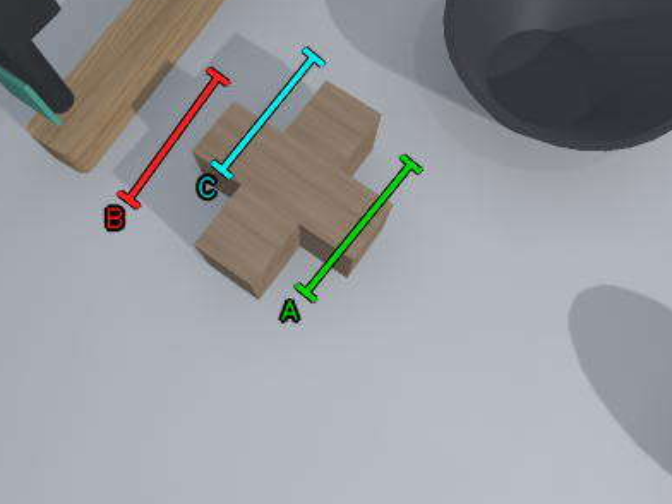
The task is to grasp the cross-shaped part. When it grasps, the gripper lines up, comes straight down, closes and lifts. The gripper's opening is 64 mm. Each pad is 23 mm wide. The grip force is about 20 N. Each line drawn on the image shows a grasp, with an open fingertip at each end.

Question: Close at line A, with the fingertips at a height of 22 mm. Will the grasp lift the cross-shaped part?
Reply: Yes
